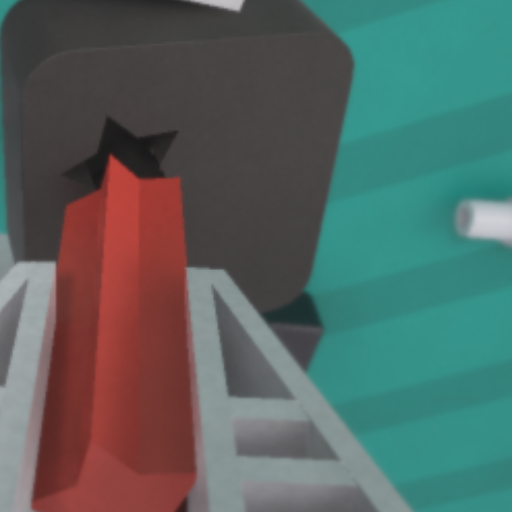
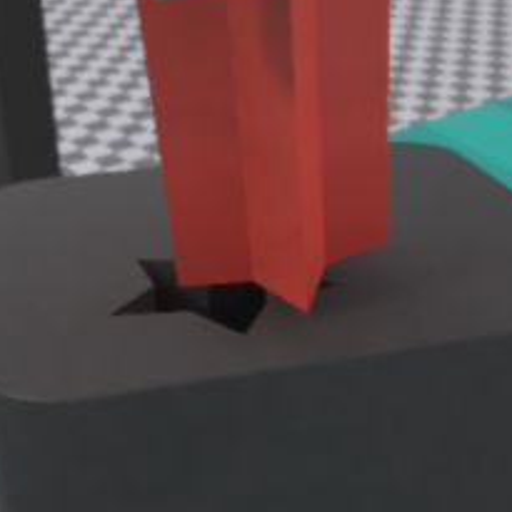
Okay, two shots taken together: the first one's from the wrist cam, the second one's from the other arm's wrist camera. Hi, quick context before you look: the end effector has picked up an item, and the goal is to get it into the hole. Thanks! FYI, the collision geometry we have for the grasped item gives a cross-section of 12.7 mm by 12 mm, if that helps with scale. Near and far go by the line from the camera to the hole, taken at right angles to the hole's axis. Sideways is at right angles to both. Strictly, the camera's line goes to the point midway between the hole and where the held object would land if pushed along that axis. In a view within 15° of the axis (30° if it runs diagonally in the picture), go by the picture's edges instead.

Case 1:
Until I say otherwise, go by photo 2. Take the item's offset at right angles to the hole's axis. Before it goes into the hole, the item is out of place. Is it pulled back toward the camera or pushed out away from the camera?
Pushed out
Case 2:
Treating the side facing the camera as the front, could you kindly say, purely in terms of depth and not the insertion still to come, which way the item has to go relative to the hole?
Toward the front
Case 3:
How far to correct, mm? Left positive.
3.5 mm
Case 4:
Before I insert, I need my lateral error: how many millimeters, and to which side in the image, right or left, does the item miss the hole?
3.5 mm, right
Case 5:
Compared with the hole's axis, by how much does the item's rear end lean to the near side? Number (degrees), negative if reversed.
16
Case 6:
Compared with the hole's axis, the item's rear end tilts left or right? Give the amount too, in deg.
Left, 2 deg
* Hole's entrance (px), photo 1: [124, 168]
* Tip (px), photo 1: [127, 207]
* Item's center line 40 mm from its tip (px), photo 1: [120, 488]
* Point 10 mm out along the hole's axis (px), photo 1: [149, 221]
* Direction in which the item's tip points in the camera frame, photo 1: [0.05, -0.50, 0.86]
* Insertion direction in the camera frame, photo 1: [-0.21, -0.57, 0.79]
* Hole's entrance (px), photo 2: [218, 284]
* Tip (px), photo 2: [276, 243]
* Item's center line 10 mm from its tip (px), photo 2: [265, 97]
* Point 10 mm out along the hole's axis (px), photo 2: [208, 123]
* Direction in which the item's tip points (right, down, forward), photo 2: [0.05, 0.78, 0.62]
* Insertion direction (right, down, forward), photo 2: [0.03, 0.92, 0.38]
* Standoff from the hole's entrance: 2.2 mm
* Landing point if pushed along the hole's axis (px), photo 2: [277, 277]
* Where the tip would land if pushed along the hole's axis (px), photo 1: [122, 196]
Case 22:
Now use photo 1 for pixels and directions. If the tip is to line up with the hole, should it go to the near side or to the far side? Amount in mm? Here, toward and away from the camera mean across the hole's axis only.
Near side, 3.3 mm
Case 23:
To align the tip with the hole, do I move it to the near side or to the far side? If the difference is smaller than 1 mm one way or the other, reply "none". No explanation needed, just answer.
Near side
